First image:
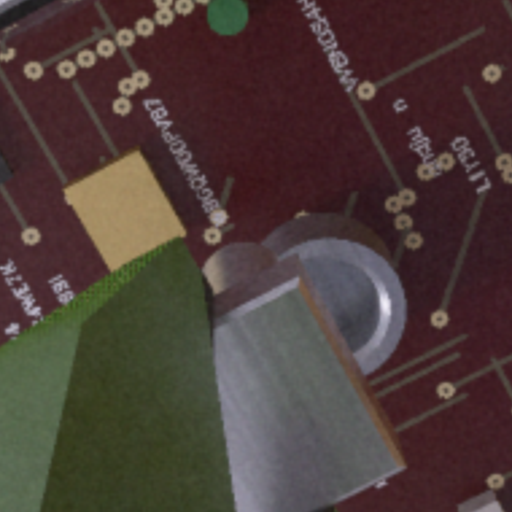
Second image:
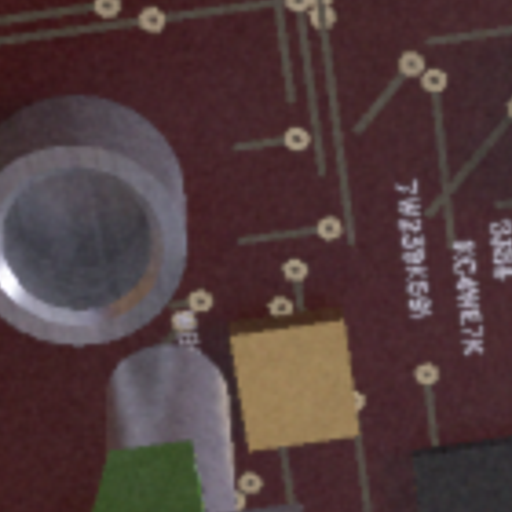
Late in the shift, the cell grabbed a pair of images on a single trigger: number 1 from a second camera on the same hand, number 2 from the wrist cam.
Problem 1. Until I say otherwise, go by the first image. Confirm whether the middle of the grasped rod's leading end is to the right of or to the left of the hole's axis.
Left
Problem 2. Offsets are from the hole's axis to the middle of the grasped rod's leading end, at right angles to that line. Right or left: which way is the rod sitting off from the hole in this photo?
left
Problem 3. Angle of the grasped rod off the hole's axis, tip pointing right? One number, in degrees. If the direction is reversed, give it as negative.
0
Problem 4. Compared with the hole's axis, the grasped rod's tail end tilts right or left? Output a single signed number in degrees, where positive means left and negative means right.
0
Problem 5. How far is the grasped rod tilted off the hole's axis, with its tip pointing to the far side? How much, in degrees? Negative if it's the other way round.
1
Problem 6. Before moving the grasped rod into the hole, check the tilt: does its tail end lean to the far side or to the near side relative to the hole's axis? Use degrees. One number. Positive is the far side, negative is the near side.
-1
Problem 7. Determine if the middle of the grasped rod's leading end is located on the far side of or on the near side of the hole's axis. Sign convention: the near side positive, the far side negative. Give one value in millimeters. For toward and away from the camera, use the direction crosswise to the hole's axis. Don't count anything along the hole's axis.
6.6
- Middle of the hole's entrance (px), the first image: (328, 312)
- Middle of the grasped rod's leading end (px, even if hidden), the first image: (244, 283)
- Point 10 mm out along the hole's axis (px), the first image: (336, 349)
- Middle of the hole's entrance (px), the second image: (76, 247)
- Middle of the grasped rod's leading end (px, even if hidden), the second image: (166, 393)
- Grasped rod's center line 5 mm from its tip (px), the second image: (168, 430)
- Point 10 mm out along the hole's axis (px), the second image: (74, 312)
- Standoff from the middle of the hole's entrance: 6.7 mm
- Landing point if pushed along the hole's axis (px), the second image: (165, 348)
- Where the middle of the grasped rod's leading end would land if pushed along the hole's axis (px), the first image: (242, 260)
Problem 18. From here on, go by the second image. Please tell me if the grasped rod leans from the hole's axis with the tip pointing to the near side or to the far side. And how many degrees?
Near side, 1°
